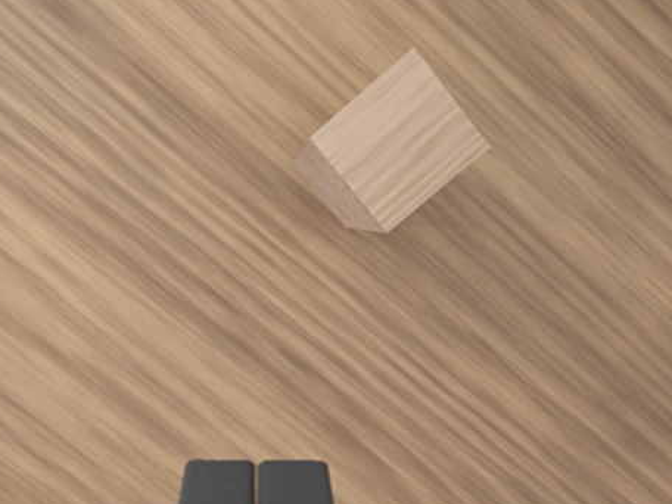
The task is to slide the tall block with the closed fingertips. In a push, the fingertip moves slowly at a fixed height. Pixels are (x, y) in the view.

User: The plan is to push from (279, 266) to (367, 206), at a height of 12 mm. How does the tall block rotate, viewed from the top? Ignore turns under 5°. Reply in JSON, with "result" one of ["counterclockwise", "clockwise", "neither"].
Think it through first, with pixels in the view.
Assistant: In the view, it goes mostly right.
The center of mass is at (372, 156). Projected to the push's height, it's at (359, 163).
The push's line passes below the center of mass.
Pushing right, below the center of mass, turns it counterclockwise.
Answer: {"result": "counterclockwise"}
